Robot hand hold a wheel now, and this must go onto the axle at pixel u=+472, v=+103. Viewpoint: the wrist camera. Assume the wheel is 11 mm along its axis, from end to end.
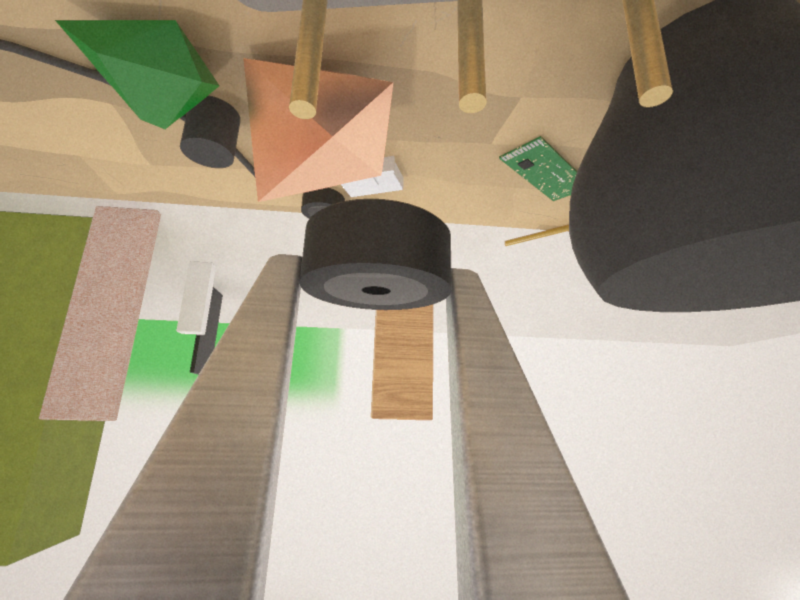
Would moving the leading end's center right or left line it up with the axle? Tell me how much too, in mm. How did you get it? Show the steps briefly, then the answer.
Leading end at (379, 233), axle at (472, 103)
Gap along the axis ≈ 22.8 mm
Pushed straight on, it lands at (383, 131)
Its miss has a component of 88.2 px left
Scale that way ≈ 5.14 px/mm
Offset = 88.2 / 5.14 = 17.2 mm
Final answer: Right, 17.2 mm
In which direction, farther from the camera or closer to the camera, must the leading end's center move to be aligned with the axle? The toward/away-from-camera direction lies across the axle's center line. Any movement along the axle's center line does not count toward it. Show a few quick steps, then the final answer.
Leading end at (379, 233), axle at (472, 103)
Gap along the axis ≈ 22.8 mm
Pushed straight on, it lands at (383, 131)
Its miss has a component of 27.3 px farther from the camera
Scale that way ≈ 3.62 px/mm
Offset = 27.3 / 3.62 = 7.5 mm
Final answer: Closer
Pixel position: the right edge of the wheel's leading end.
(450, 234)
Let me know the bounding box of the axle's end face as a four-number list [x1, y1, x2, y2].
[458, 93, 486, 113]
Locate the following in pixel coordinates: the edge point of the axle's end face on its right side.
(486, 103)
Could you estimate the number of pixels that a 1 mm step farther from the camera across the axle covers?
4.1
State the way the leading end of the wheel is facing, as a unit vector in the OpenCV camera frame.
[0.03, -0.96, 0.29]
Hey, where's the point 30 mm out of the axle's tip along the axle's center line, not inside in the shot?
(476, 254)
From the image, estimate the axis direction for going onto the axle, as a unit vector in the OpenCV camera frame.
[0.03, -0.96, 0.28]
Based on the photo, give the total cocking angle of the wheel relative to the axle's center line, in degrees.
1°
